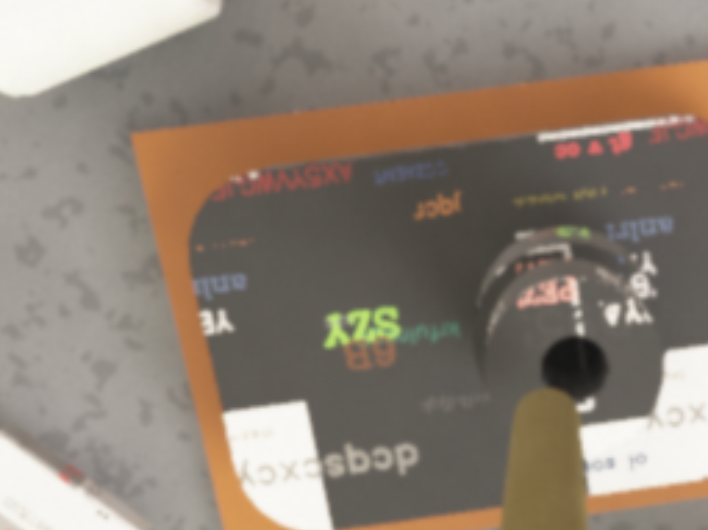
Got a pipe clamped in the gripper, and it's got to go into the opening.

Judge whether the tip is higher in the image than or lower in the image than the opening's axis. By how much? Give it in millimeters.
4.2 mm lower
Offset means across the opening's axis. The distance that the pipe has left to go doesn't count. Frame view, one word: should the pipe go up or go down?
up
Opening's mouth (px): (575, 369)
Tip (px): (547, 421)
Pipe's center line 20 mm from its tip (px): (545, 470)
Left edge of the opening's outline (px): (540, 370)
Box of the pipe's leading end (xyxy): [513, 388, 580, 453]
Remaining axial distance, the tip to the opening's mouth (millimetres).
Unclear when looking along the axis: about 4 to 21 mm. A look from the side would settle it.
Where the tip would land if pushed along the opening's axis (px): (546, 404)
